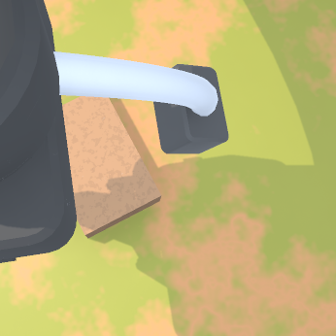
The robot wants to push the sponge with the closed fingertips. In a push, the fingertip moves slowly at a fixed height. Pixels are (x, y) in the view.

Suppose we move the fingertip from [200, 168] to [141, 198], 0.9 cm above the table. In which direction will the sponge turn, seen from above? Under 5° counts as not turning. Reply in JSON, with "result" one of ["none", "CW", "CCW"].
{"result": "CW"}
